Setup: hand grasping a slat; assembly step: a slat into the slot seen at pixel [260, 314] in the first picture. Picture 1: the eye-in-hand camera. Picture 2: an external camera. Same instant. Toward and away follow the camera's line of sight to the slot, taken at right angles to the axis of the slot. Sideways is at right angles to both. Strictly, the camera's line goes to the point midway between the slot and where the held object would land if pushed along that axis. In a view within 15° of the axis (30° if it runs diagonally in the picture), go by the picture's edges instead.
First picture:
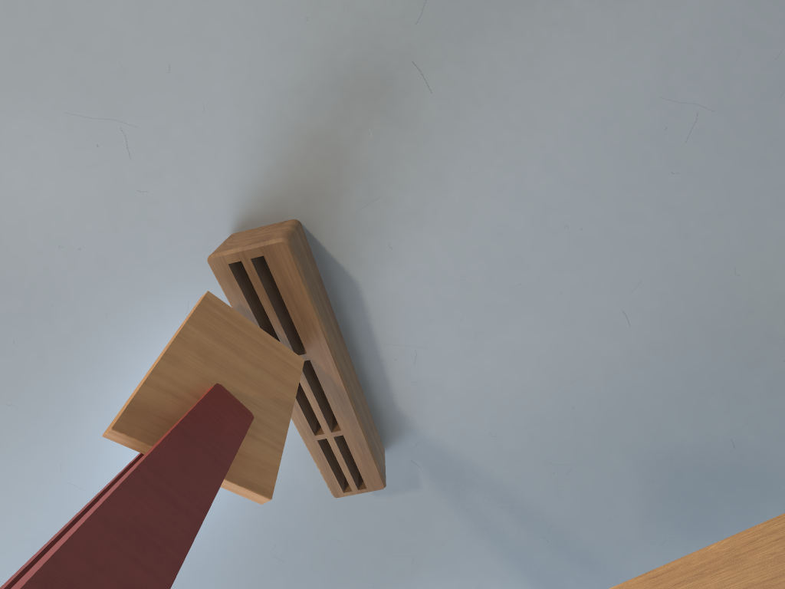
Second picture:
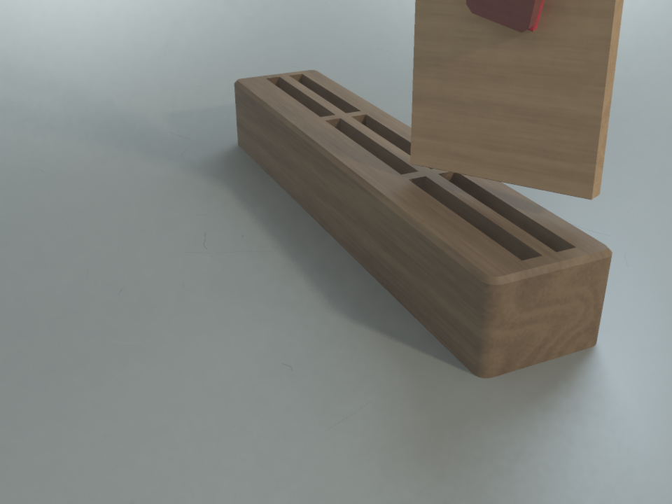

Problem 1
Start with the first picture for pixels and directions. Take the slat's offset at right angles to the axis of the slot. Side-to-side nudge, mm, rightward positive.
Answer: -1.5 mm
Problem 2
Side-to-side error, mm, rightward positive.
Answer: 1.5 mm
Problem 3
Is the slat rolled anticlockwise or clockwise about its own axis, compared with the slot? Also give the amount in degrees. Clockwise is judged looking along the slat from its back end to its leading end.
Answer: Anticlockwise, 27°
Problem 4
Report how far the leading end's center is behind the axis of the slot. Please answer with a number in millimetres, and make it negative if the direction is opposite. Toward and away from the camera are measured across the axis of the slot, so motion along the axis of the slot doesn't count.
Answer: 3.8
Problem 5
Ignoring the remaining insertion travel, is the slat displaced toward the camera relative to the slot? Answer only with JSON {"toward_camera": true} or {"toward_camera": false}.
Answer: {"toward_camera": false}
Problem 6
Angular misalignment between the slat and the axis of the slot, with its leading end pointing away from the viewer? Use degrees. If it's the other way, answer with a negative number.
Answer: -6
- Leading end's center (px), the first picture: [256, 330]
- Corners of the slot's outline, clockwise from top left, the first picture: [228, 264], [241, 261], [287, 357], [276, 360]
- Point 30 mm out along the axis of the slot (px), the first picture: [237, 359]
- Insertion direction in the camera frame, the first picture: [-0.06, -0.49, 0.87]
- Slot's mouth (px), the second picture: [500, 207]
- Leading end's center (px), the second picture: [499, 178]
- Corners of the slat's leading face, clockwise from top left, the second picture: [410, 164], [419, 160], [599, 195], [591, 200]
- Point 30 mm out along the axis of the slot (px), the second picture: [512, 89]
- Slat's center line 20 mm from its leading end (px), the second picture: [504, 99]
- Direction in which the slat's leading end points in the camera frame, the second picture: [0.00, 0.93, 0.37]
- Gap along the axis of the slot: 5.9 mm
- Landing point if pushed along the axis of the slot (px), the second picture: [496, 200]
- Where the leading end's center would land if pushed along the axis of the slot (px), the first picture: [260, 322]
